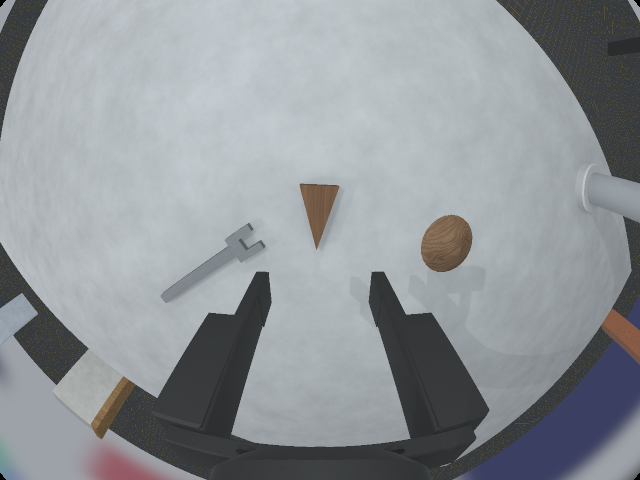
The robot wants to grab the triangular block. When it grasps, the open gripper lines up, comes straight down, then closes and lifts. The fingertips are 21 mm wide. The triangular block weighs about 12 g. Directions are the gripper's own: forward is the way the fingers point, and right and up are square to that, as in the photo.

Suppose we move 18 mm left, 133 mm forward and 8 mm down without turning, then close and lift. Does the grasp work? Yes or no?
Yes
